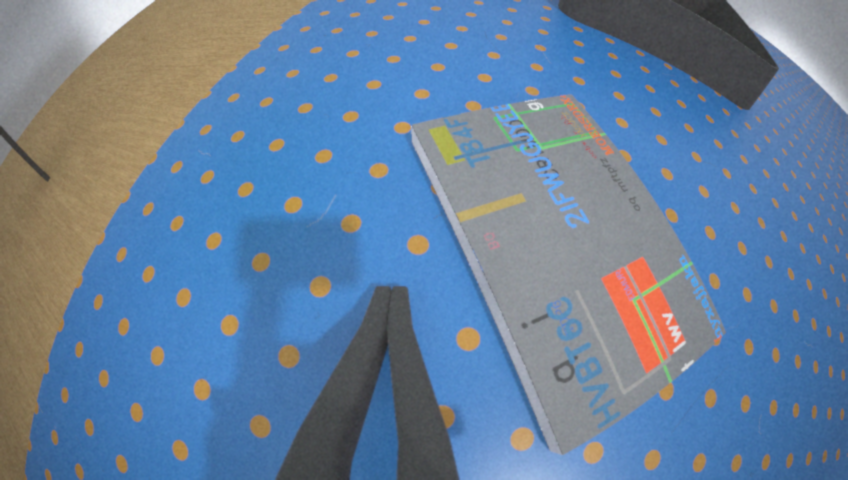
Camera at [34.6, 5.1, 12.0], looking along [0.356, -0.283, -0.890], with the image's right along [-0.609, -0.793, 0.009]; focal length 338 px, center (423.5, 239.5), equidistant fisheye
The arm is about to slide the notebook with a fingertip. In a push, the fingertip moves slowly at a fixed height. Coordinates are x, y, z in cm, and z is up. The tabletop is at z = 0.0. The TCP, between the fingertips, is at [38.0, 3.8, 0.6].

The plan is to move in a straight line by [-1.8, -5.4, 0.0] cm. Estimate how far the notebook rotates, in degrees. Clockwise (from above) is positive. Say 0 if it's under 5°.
0

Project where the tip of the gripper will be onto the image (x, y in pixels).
[534, 252]
